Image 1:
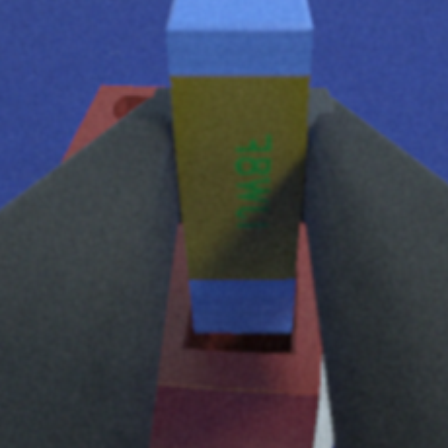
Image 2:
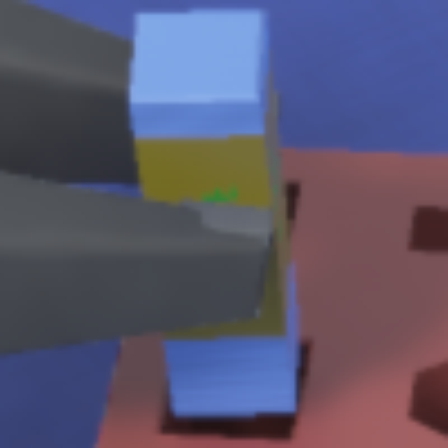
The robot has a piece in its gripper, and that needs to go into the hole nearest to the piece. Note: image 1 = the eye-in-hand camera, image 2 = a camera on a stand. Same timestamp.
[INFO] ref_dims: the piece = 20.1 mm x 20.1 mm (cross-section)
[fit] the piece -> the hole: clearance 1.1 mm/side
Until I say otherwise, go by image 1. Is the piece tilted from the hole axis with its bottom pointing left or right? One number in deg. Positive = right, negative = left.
-2
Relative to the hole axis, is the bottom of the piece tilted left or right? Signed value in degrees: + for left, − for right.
2
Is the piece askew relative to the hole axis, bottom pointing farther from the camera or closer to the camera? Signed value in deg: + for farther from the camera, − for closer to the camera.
0
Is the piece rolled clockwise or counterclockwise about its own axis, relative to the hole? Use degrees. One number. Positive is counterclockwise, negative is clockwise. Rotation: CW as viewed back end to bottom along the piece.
5
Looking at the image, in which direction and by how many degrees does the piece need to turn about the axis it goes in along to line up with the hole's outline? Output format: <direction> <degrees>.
clockwise 5
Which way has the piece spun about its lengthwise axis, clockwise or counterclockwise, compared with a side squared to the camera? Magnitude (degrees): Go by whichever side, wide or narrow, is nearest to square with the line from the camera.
0 deg
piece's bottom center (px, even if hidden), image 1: (243, 297)
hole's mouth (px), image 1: (243, 309)
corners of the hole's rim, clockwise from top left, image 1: (201, 269), (295, 273), (291, 352), (186, 346)
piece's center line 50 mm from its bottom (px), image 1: (241, 119)
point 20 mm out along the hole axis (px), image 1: (239, 252)
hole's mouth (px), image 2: (235, 386)
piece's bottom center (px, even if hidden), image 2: (237, 372)
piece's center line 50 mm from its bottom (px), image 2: (211, 160)
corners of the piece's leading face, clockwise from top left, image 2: (185, 332), (294, 330), (290, 412), (179, 414)
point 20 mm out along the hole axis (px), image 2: (225, 302)
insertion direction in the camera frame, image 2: [0.05, 0.67, 0.74]
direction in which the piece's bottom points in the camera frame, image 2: [0.05, 0.64, 0.77]
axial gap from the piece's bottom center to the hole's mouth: 4 mm
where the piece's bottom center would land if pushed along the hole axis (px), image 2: (239, 386)
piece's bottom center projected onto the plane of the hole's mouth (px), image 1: (243, 306)
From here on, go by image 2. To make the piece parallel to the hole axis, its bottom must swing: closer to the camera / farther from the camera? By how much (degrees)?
closer, 2 deg
